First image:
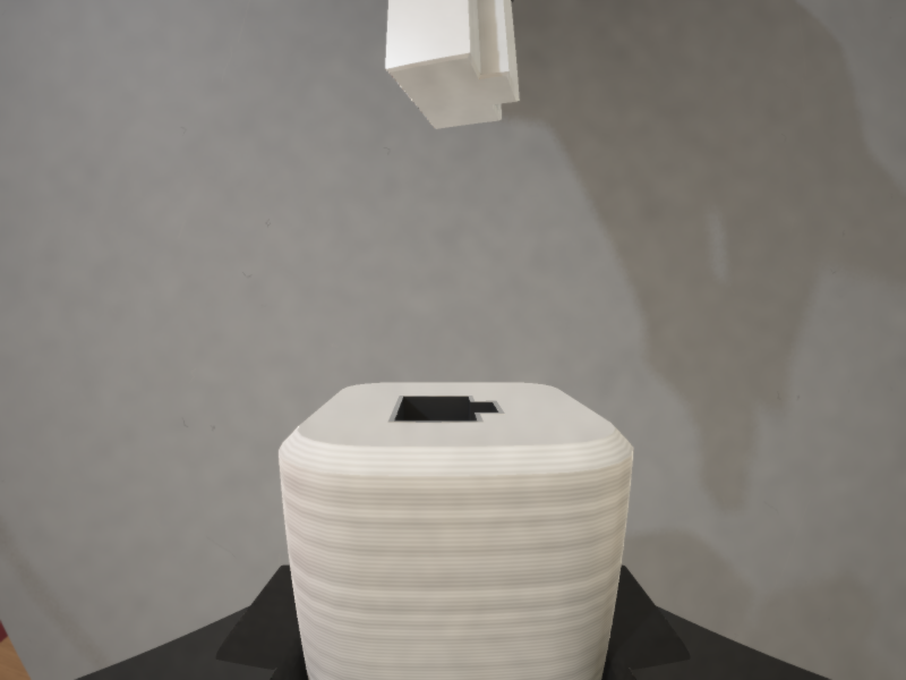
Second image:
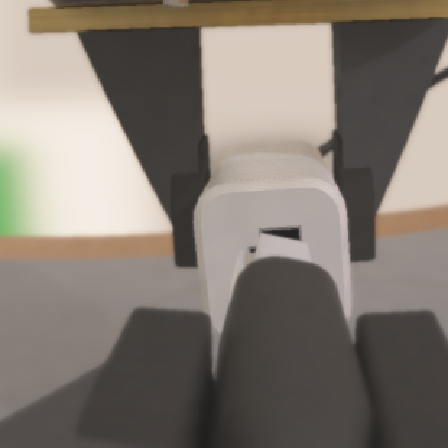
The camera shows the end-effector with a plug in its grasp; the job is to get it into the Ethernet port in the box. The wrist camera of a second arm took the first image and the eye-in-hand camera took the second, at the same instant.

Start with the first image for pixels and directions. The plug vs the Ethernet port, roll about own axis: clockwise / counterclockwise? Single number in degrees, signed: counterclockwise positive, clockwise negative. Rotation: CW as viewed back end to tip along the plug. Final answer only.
-18.4

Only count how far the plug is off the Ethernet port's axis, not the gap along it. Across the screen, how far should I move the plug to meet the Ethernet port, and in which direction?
1.1 mm to the left

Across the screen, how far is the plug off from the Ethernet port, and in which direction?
1.1 mm to the right

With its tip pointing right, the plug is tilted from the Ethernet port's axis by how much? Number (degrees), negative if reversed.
1.1

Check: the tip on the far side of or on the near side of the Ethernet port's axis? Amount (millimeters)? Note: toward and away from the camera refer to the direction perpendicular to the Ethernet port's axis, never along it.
6.8 mm to the near side

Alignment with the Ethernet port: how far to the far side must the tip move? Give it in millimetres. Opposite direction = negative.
6.8

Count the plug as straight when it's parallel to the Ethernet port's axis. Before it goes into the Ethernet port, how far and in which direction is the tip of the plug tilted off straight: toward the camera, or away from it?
4.5° toward the camera

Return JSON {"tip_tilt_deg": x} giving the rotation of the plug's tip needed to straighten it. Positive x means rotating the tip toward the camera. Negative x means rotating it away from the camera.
{"tip_tilt_deg": -4.5}

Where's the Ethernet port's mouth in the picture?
[435, 407]

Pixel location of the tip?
[449, 97]

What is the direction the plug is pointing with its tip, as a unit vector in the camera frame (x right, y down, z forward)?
[0.02, 1.00, -0.02]

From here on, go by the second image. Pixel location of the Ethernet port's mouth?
[282, 259]

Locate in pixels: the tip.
[273, 274]

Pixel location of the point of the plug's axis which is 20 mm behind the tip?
[277, 344]

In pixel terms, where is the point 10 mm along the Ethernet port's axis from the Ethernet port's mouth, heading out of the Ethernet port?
[283, 277]

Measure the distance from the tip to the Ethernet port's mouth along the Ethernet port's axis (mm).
27.0

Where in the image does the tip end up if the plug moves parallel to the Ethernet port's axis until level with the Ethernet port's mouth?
[273, 225]

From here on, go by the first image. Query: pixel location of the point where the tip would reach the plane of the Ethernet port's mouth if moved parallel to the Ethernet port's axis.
[448, 424]

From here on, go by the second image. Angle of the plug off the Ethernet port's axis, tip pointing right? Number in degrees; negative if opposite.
-1.3
